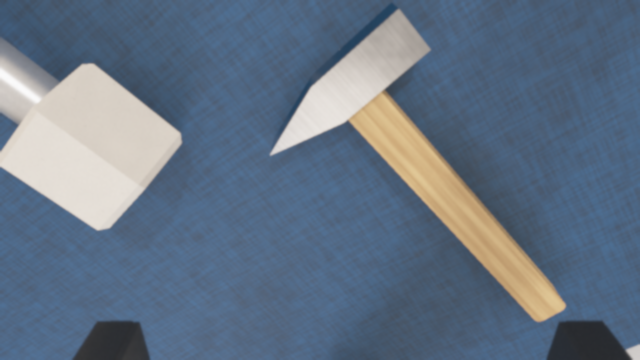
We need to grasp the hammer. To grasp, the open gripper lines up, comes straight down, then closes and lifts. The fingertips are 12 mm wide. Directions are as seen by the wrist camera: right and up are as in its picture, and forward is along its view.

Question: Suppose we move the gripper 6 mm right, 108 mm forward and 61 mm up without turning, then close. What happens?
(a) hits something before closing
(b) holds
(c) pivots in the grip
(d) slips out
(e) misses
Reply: b

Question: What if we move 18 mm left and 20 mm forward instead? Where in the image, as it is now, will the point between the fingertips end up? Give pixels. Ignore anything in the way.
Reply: (276, 312)

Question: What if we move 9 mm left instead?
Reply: (305, 340)

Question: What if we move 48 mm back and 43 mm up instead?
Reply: (373, 114)

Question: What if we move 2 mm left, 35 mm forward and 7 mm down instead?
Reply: (333, 321)

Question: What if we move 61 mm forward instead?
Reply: (336, 278)

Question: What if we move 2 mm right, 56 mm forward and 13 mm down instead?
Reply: (343, 319)

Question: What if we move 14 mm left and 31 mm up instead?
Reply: (284, 199)
